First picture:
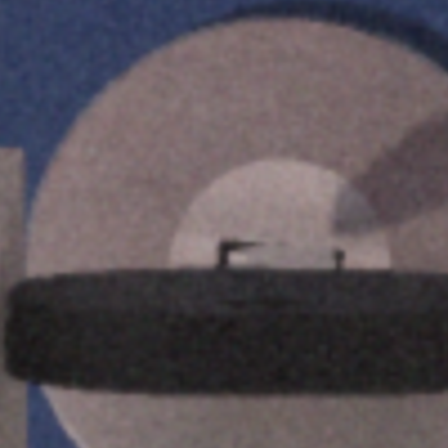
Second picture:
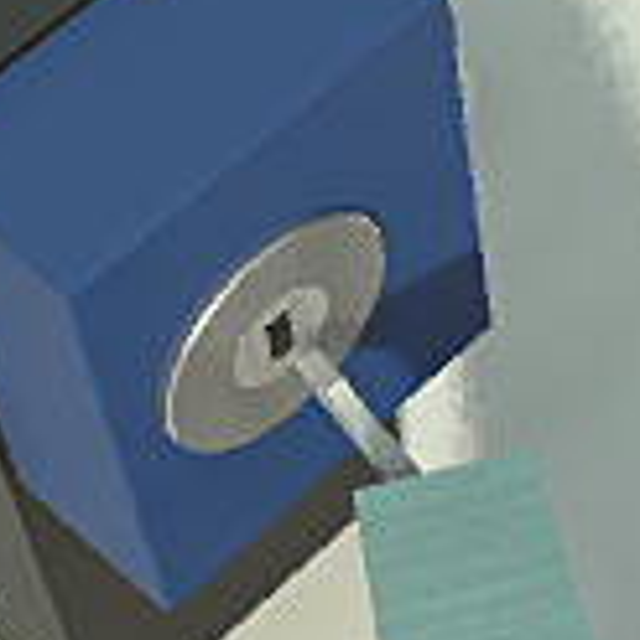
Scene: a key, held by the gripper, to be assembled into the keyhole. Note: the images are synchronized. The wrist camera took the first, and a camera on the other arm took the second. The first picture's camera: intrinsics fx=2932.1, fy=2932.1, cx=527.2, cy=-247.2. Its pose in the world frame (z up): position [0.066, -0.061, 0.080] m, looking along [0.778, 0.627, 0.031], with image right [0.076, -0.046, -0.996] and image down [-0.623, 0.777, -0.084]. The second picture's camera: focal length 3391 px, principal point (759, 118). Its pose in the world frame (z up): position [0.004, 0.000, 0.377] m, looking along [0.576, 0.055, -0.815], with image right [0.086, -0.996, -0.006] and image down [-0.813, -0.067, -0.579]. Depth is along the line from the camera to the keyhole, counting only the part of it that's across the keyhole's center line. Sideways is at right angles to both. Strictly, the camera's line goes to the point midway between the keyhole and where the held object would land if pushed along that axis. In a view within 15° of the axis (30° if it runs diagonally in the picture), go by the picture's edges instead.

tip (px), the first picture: (272, 265)
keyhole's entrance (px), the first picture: (279, 271)
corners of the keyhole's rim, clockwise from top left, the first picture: (219, 238), (344, 250), (339, 303), (213, 292)
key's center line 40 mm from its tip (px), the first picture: (270, 347)
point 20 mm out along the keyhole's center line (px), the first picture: (240, 243)
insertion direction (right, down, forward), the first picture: [0.01, 0.24, 0.97]
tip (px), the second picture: (307, 358)
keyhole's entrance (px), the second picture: (280, 336)
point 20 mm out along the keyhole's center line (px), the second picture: (424, 456)
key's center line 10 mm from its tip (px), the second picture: (368, 432)
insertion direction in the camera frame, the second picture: [-0.74, -0.55, 0.39]
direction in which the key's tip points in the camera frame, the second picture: [-0.63, -0.68, 0.36]
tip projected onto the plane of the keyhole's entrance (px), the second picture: (280, 336)
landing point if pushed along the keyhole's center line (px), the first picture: (279, 270)
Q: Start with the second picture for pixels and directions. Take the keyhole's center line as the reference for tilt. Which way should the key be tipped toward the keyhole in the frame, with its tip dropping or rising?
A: dropping
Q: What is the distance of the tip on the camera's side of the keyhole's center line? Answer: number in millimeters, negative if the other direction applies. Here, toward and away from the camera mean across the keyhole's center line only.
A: 0.0
